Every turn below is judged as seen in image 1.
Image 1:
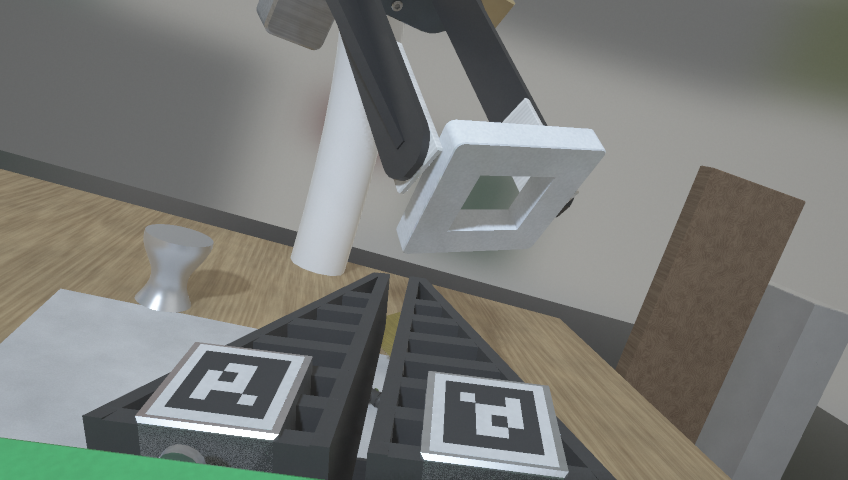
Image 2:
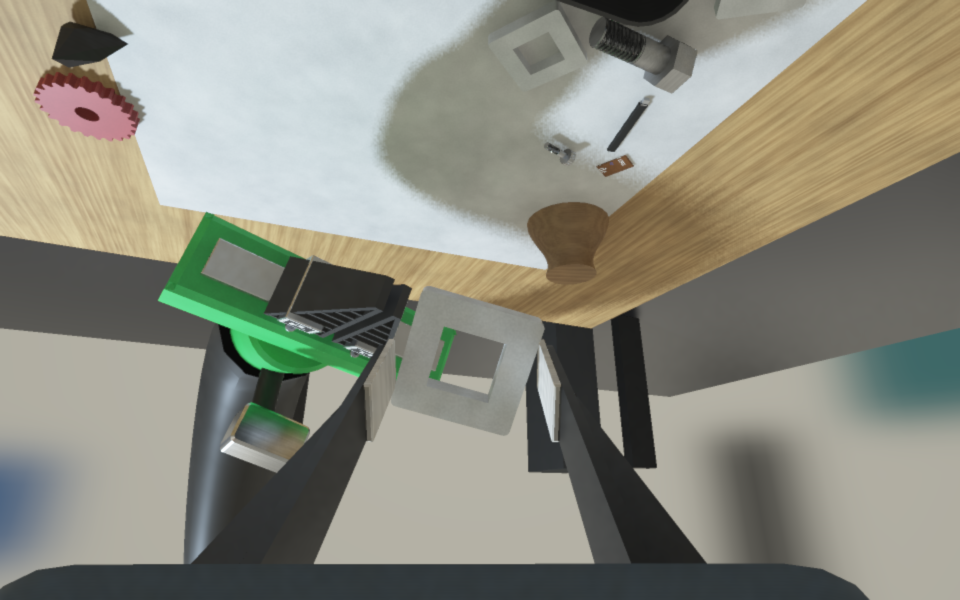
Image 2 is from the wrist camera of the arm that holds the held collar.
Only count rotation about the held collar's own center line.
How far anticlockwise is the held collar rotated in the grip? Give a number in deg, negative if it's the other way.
16.5
